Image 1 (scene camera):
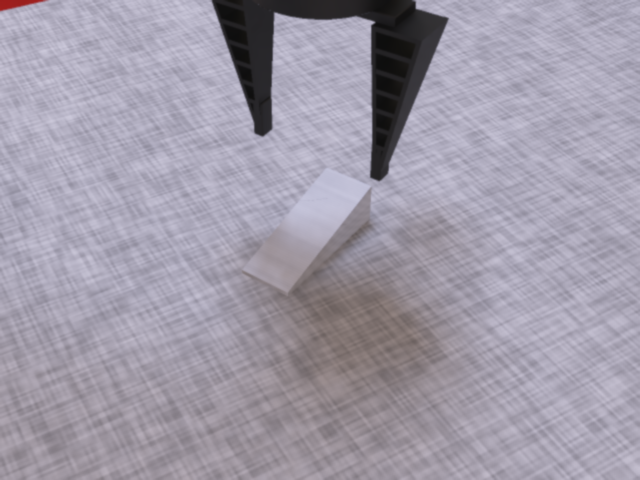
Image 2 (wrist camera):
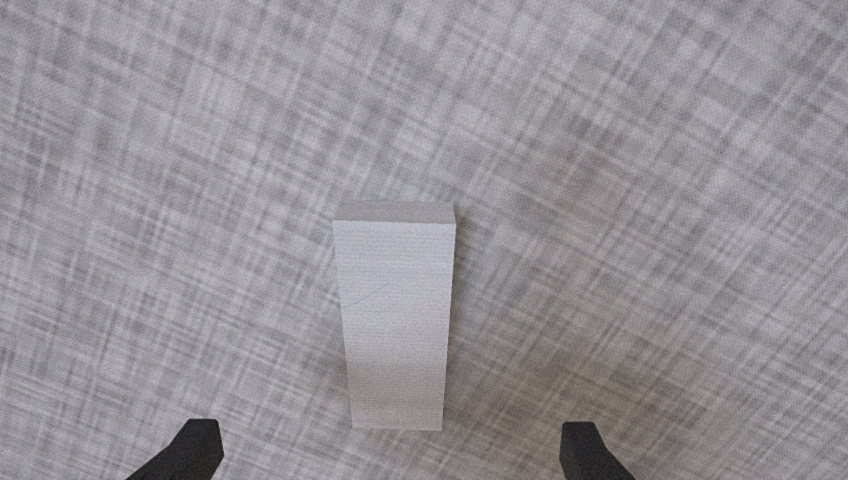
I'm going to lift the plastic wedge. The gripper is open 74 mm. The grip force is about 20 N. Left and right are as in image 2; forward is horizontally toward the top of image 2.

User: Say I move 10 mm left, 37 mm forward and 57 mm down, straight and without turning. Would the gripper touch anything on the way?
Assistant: No

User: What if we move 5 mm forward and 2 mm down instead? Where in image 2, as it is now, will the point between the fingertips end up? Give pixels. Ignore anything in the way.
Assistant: (390, 411)

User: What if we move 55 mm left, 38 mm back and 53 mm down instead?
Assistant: (252, 418)

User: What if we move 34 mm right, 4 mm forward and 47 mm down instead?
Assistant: (511, 322)

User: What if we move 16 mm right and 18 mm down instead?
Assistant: (459, 390)
